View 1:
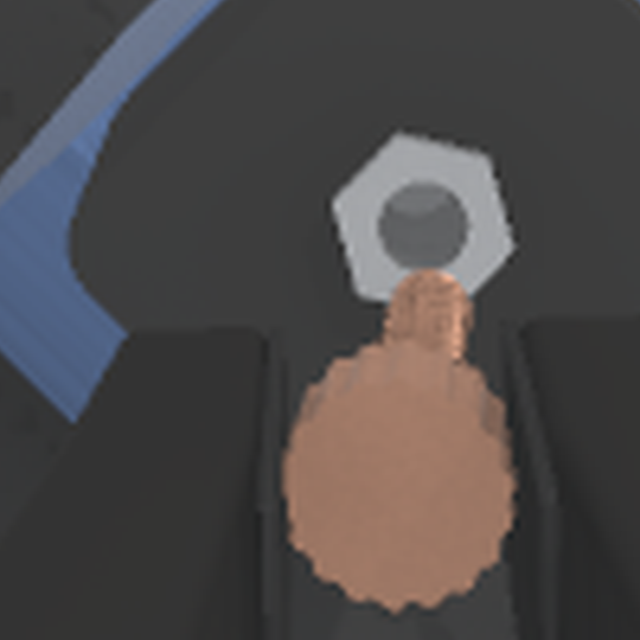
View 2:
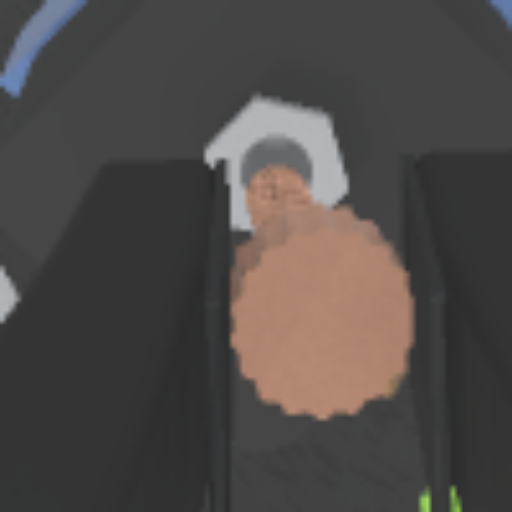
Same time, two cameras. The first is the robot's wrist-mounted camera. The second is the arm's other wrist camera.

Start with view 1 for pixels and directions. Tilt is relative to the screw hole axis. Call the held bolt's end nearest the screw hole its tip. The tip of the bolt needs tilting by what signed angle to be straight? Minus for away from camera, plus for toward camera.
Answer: -3°
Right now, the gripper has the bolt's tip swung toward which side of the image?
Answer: Right
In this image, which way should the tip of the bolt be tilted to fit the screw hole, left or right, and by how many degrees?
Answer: Left, 7 degrees
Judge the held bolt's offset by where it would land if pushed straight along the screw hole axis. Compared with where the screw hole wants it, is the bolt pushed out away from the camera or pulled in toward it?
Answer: Pushed out
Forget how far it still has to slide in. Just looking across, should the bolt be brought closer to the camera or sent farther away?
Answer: closer
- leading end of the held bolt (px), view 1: [430, 307]
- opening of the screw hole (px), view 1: [423, 227]
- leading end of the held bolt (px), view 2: [276, 196]
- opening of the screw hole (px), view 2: [276, 171]
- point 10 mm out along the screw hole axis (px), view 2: [277, 212]
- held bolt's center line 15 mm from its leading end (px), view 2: [298, 254]
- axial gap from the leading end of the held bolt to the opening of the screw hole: 0.0124 m
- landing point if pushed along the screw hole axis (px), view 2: [275, 147]
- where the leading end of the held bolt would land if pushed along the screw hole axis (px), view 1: [424, 257]
